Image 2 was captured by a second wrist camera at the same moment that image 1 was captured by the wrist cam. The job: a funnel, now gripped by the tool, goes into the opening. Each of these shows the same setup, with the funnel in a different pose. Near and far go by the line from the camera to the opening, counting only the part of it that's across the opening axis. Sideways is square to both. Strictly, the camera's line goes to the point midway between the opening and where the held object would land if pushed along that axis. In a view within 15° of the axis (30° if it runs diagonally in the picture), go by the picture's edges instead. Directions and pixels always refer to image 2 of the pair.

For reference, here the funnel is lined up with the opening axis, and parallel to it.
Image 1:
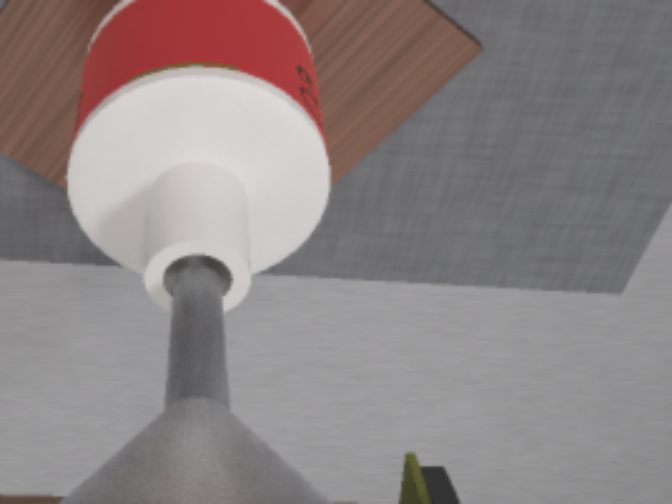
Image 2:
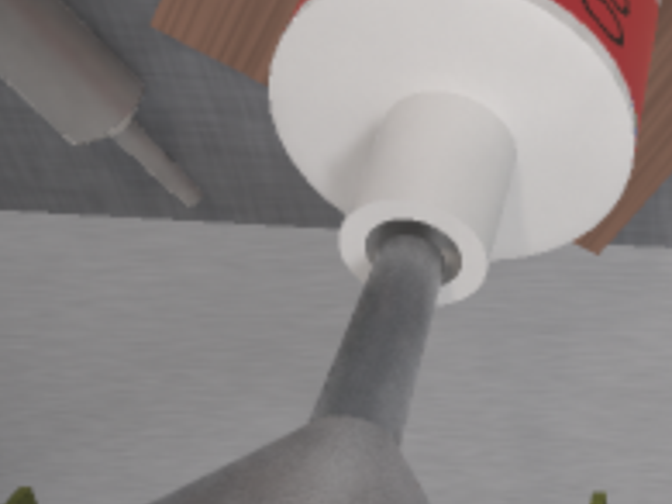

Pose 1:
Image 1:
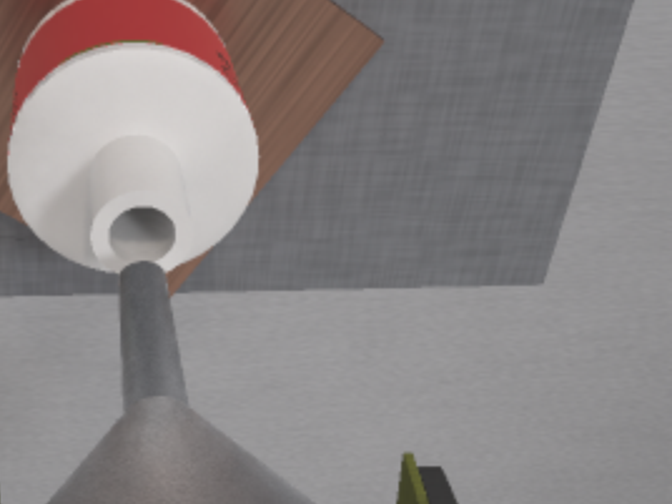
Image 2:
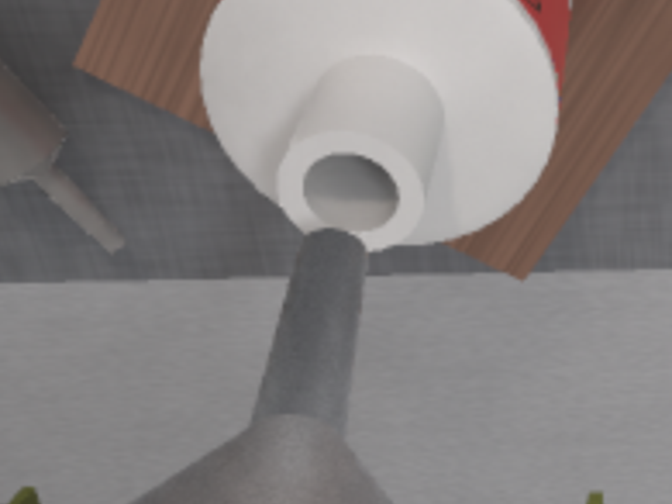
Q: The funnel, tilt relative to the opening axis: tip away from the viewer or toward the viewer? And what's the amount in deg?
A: toward, 10°
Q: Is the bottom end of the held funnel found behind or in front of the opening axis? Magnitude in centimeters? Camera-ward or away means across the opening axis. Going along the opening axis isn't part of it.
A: behind, 0.2 cm
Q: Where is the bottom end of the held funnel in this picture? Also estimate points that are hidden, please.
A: [333, 251]
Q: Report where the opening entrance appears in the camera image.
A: [351, 193]
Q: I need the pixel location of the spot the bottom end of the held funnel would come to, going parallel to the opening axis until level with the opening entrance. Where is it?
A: [348, 208]

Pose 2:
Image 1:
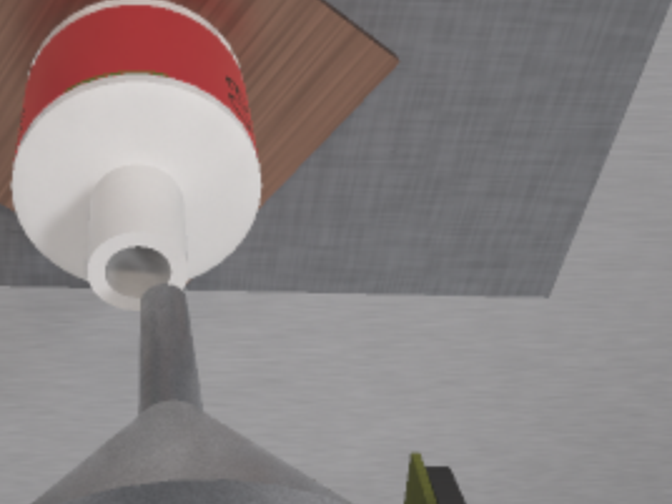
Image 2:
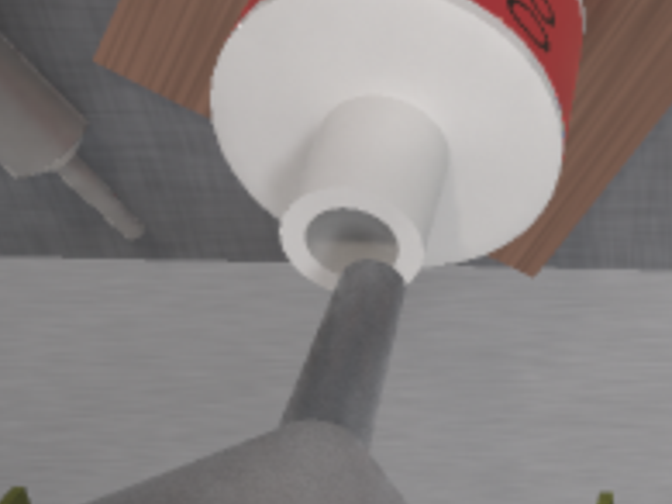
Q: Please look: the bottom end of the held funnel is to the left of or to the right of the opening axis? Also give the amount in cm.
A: right, 0.4 cm
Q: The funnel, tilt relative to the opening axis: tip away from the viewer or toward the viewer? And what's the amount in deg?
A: away, 2°
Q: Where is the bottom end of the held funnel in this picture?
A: [373, 284]
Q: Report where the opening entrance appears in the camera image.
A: [352, 244]
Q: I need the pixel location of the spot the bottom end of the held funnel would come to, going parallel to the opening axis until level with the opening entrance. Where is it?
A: [385, 243]

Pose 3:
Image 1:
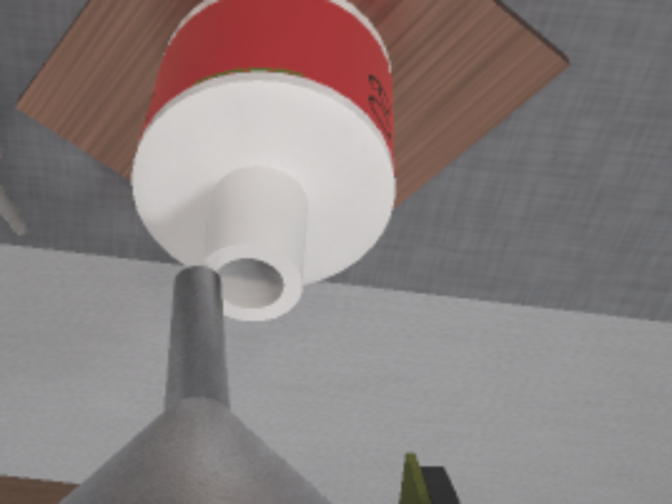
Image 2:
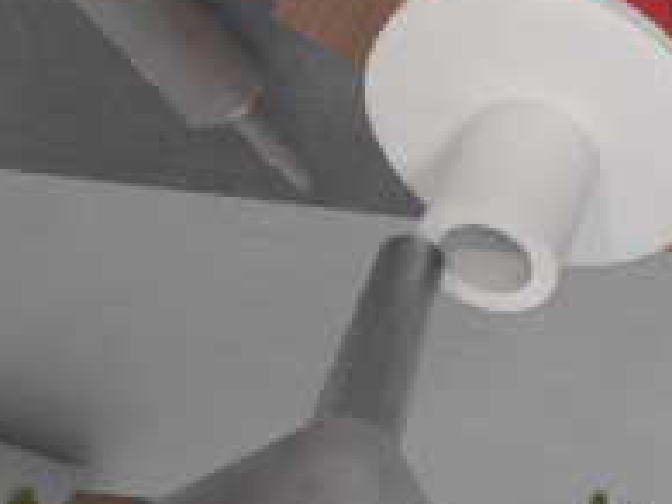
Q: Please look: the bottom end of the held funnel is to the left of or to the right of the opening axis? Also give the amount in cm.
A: left, 0.8 cm
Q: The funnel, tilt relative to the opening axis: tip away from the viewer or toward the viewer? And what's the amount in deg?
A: away, 3°
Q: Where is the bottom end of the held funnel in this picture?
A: [412, 258]
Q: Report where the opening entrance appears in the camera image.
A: [485, 260]
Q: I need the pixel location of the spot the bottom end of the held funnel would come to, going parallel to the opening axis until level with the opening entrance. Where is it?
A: [417, 247]

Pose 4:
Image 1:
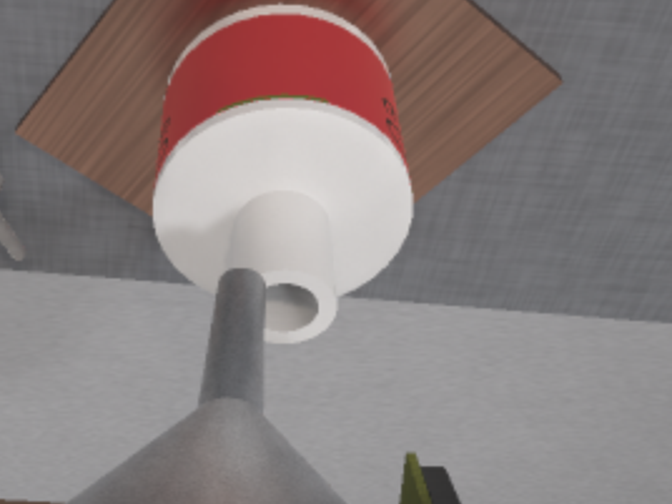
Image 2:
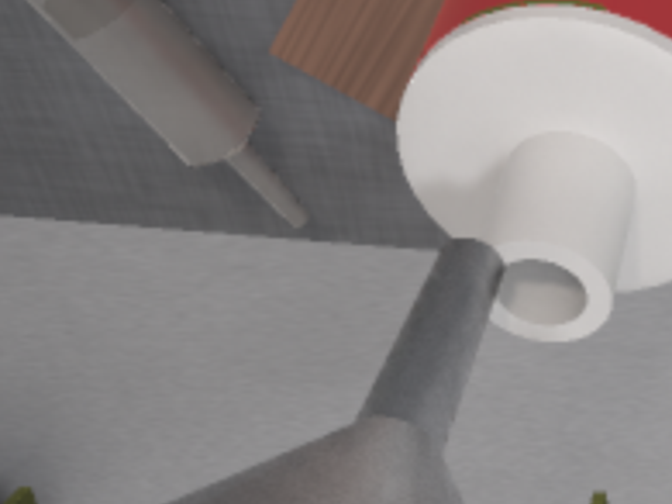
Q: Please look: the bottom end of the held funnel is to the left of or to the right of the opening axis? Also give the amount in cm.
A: left, 0.9 cm
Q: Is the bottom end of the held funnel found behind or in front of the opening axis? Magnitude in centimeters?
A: in front, 0.3 cm
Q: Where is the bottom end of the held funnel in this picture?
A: [472, 261]
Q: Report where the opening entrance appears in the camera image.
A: [540, 293]
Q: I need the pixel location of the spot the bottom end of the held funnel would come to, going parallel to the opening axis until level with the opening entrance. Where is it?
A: [473, 259]

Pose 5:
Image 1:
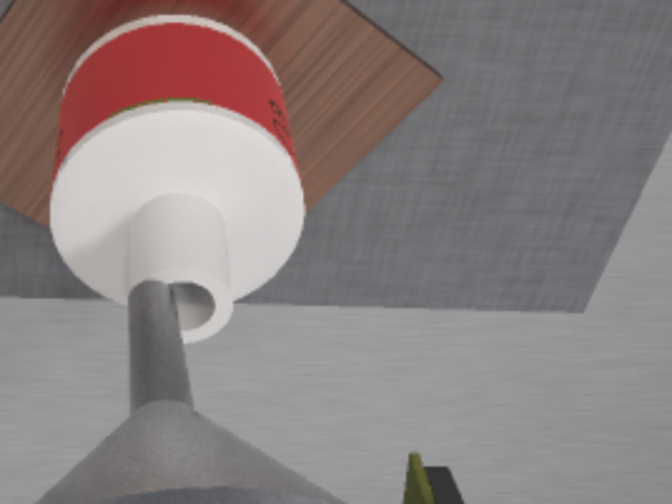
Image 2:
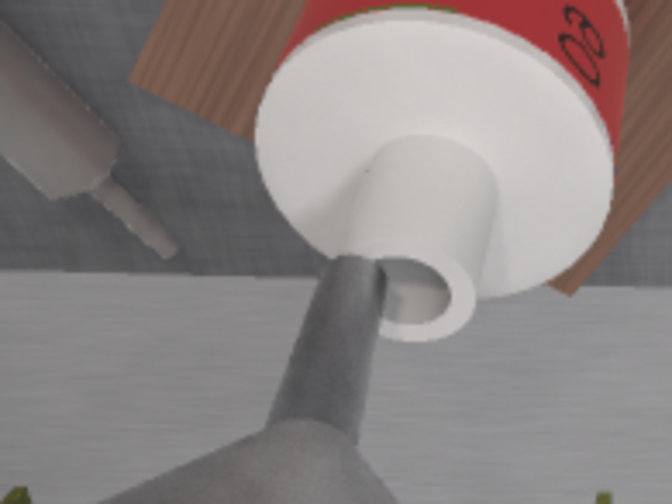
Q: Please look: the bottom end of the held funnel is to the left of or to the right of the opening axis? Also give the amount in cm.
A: left, 0.6 cm
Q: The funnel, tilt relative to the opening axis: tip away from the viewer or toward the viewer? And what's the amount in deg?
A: away, 3°
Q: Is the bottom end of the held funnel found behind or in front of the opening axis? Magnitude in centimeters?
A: in front, 0.1 cm
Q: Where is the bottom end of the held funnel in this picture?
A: [354, 279]
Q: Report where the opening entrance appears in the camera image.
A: [403, 291]
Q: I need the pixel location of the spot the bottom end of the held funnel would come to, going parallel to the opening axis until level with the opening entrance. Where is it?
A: [356, 273]
